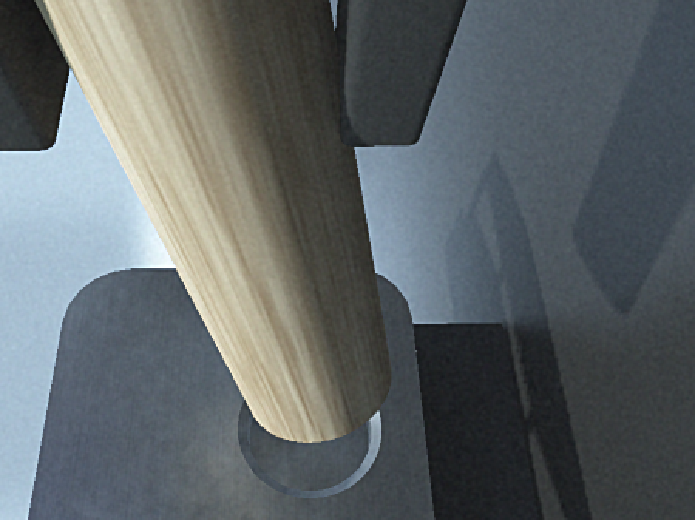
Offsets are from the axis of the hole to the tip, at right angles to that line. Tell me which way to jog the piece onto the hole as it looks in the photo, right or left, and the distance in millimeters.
Left, 1 millimeter

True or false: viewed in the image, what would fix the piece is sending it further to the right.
False

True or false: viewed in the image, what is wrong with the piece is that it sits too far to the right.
True

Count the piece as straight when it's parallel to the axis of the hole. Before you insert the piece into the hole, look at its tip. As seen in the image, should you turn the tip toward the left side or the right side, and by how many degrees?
The left side, 15 degrees

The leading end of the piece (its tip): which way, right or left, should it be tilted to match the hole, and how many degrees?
Left, 15°

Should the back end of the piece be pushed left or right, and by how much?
Right, 15°

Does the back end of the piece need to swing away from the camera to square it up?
No

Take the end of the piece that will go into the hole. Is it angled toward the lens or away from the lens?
Toward the lens

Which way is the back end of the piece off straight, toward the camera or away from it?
Away from the camera, by 14°.
